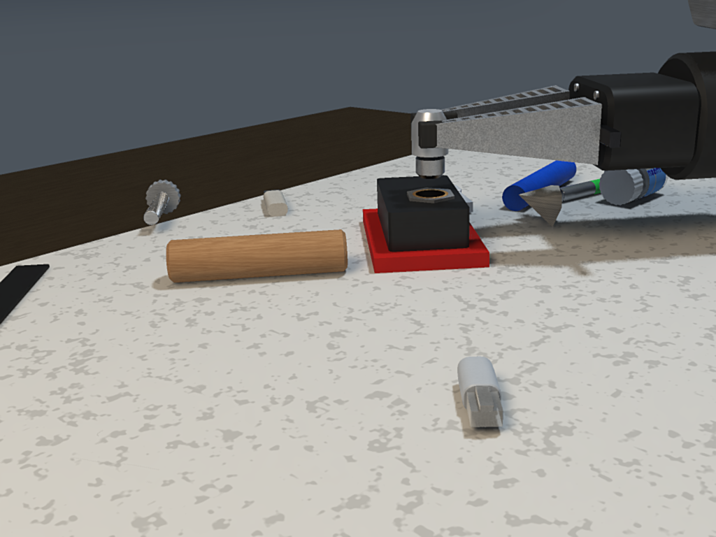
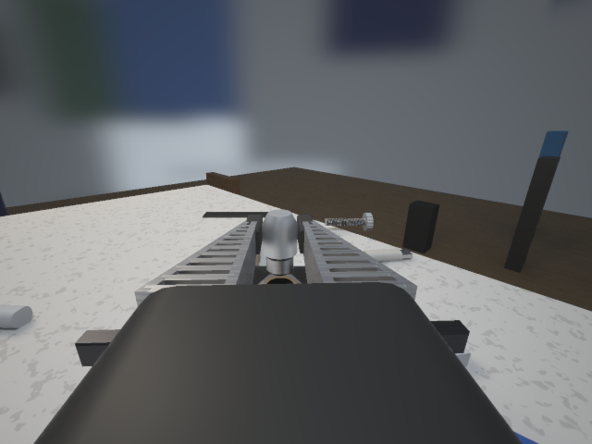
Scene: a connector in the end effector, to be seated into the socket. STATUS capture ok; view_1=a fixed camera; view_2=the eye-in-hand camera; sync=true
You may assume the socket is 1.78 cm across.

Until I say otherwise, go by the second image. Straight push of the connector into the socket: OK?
Yes. It's lined up and straight, so guide it straight in.

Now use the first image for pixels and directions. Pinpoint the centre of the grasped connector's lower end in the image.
(430, 176)

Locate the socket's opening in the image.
(430, 193)

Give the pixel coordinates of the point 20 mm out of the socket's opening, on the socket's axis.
(430, 160)

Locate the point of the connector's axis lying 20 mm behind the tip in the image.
(430, 143)

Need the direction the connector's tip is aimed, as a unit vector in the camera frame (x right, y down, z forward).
[0.04, 0.94, 0.34]

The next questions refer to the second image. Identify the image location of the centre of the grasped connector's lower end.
(280, 270)

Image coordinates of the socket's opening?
(280, 285)

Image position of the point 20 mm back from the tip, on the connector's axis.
(279, 242)

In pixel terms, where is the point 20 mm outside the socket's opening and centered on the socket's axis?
(280, 257)

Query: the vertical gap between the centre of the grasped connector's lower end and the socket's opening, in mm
10

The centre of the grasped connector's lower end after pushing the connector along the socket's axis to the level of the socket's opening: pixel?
(280, 285)

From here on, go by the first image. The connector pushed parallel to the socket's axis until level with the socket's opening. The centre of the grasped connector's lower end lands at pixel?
(430, 193)
